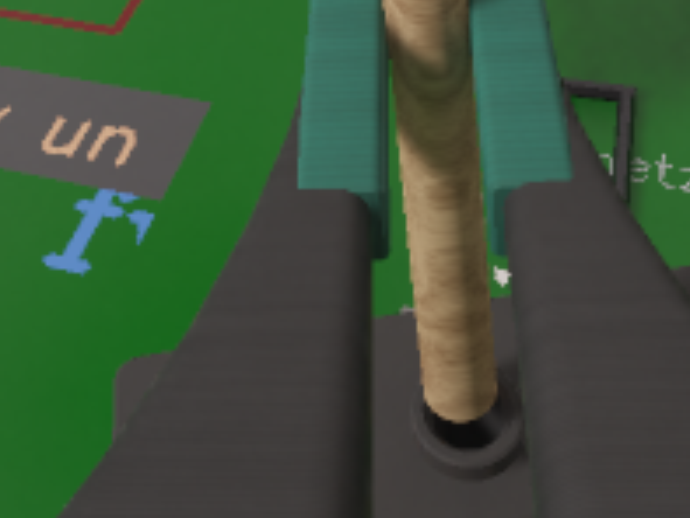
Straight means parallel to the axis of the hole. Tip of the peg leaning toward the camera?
Yes
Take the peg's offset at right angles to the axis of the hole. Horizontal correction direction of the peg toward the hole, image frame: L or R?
R
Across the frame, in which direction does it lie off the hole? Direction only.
left
